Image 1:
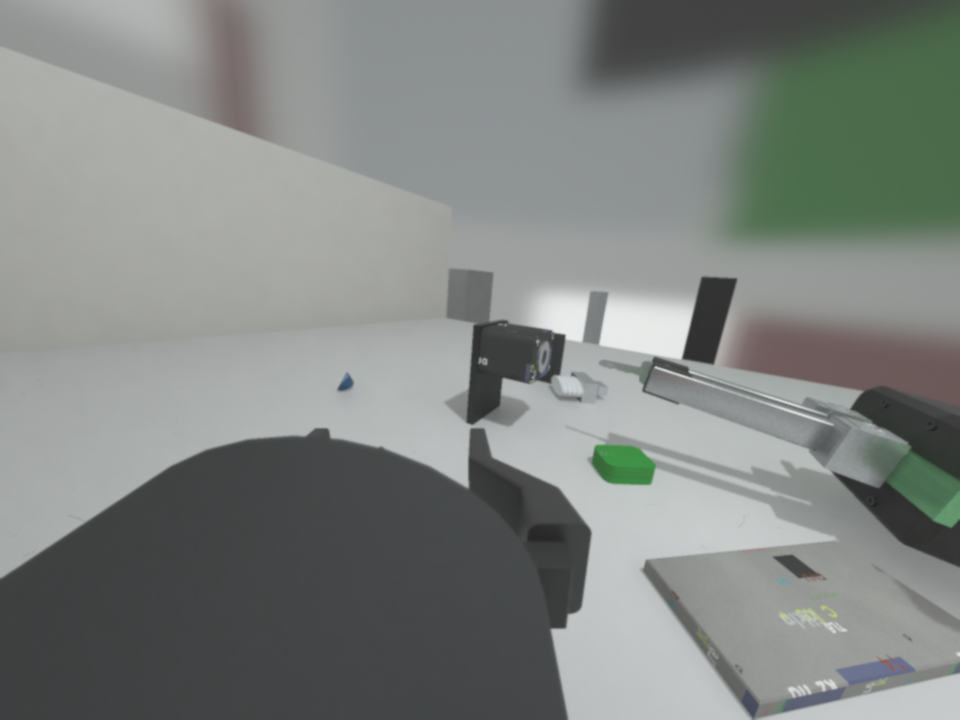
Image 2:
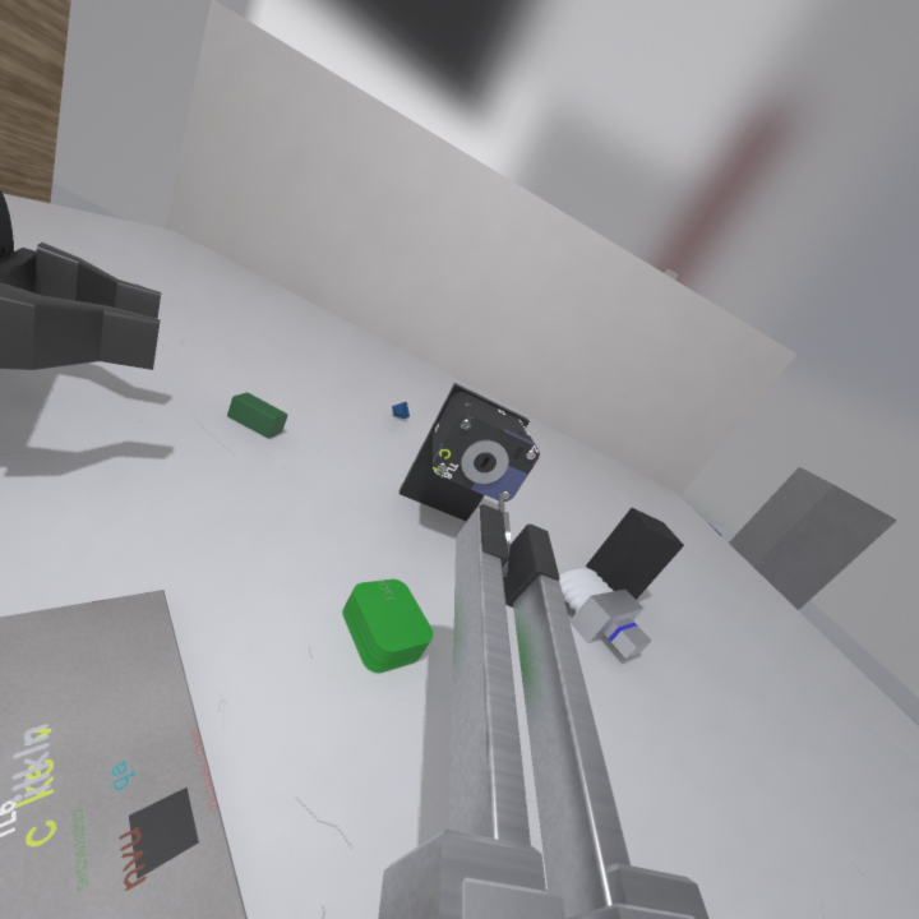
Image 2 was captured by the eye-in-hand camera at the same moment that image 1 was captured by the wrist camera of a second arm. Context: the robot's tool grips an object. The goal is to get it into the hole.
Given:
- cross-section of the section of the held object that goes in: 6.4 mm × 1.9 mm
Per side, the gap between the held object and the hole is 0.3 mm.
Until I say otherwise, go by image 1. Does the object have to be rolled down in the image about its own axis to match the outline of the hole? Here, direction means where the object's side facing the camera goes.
No
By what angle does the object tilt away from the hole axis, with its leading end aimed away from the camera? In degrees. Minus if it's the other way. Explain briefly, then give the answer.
If it were straight, the object would be seen about 84° from end-on
It's seen about 75° from end-on
Its tail end leans 84 - 75 = 9° towards the camera, so its leading end points away from the camera
Answer: 9
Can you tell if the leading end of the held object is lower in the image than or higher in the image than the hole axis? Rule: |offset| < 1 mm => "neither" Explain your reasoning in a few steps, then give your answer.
Leading end at [599, 362], hole at [544, 357]
Gap along the axis ≈ 41.2 mm
Pushed straight in, it lands at [544, 353]
Its miss has a component of 4.3 px up in the image
Scale that way ≈ 1.26 px/mm
Offset = 4.3 / 1.26 = 3.4 mm
Answer: Higher
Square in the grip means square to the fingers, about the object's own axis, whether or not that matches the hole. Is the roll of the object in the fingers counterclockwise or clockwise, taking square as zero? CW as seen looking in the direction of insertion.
Counterclockwise
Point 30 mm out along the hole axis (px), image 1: [582, 364]
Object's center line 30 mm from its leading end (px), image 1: [643, 372]
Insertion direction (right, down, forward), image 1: [-0.87, -0.19, 0.45]
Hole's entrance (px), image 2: [485, 462]
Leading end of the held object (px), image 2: [500, 496]
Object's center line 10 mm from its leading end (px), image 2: [501, 507]
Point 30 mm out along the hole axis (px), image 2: [493, 490]
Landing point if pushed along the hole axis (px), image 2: [488, 457]
